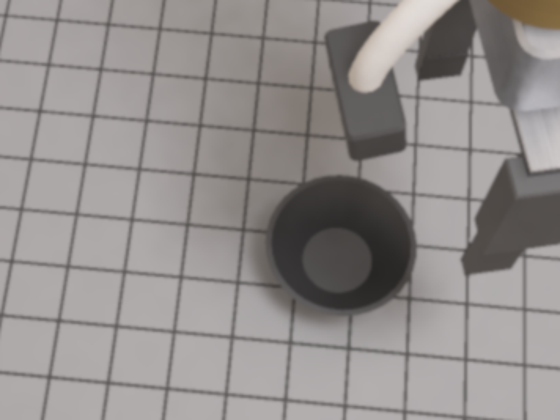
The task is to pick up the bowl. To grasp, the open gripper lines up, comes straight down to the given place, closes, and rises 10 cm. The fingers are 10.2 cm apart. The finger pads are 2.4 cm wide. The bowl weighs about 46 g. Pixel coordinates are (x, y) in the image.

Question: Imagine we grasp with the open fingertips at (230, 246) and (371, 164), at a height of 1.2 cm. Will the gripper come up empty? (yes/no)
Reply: yes
